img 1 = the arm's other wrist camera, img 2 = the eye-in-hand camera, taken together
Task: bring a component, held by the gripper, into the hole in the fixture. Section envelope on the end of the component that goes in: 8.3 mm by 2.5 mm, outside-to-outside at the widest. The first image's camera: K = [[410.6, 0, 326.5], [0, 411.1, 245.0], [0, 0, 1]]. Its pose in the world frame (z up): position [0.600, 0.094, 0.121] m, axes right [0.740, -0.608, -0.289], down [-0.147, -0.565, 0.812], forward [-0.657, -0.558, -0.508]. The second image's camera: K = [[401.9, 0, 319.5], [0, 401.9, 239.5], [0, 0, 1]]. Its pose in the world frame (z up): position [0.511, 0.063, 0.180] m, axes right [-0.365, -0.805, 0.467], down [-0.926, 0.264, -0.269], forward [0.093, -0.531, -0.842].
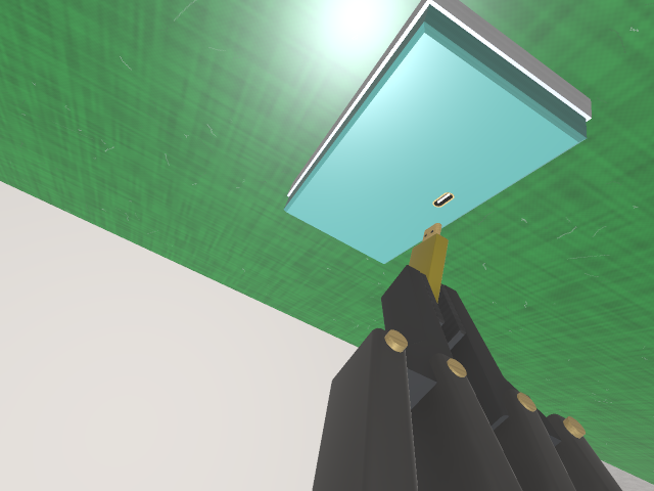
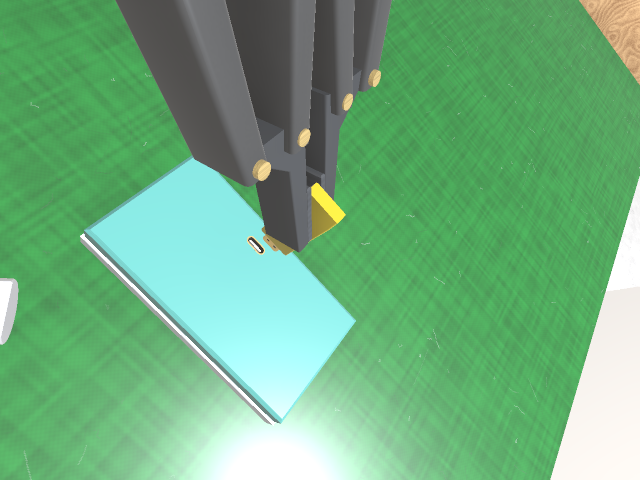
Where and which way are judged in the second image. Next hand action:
Move the component 2.4 mm left and 2.0 mm up in the image. Then push it straight in.
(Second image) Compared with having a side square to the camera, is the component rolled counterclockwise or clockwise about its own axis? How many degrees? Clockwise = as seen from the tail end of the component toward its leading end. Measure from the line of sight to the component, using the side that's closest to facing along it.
counterclockwise, 8°
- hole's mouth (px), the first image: (443, 200)
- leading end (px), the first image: (433, 227)
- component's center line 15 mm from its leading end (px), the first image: (426, 262)
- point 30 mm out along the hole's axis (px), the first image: (429, 268)
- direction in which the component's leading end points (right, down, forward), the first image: [0.29, -0.81, 0.51]
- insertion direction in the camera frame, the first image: [0.29, -0.81, 0.51]
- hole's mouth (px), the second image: (256, 245)
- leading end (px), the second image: (270, 243)
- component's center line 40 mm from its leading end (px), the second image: (314, 212)
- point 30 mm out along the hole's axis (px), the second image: (282, 224)
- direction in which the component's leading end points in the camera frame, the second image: [-0.47, 0.27, 0.84]
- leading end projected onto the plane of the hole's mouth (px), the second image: (261, 250)
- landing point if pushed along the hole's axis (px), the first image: (437, 203)
